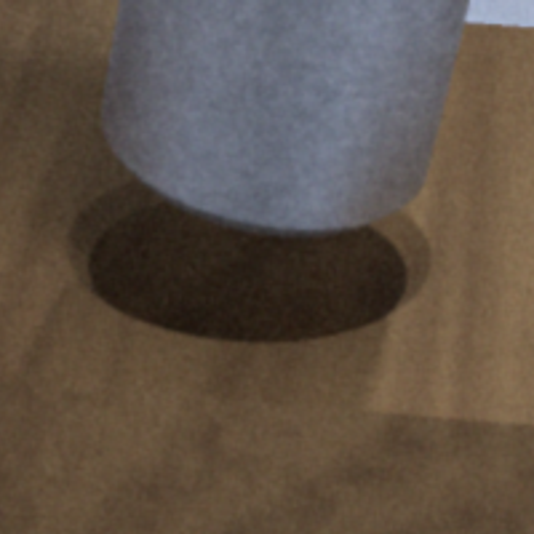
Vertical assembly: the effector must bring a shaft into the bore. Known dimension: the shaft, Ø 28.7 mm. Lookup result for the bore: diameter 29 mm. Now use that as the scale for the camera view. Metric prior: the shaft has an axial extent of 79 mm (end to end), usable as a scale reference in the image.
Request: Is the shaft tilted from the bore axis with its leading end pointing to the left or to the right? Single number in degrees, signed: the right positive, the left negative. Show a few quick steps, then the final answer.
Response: Leading end at (261, 158)
10 mm back along its center line: (282, 55)
If it were straight, that would be at (267, 51)
The difference has a component of 15.0 px to the right
At about 11.82 px/mm, that's 15.0 / 11.82 = 1.3 mm
Its rear end leans asin(1.3 / 10) = 7° that way, so its leading end points to the left
=> -7
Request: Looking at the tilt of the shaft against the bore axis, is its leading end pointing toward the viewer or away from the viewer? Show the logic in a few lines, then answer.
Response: If it were straight, the shaft would be seen about 63° from end-on
It's seen about 61° from end-on
Its rear end leans 63 - 61 = 2° toward the viewer, so its leading end points away from the viewer
=> away
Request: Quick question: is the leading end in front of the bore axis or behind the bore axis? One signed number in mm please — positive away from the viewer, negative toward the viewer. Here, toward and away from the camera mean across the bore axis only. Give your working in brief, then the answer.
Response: Leading end at (261, 158), bore at (248, 249)
Gap along the axis ≈ 11.9 mm
Pushed straight in, it lands at (254, 279)
Its miss has a component of 30.0 px toward the viewer
Scale that way ≈ 5.48 px/mm
Offset = 30.0 / 5.48 = 5.5 mm
=> -5.5
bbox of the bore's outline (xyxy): [88, 173, 408, 330]
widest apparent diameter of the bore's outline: 320 px
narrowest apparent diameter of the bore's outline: 156 px
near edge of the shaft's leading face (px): (256, 232)
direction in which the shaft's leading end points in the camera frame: [-0.15, 0.74, 0.66]
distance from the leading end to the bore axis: 5.5 mm
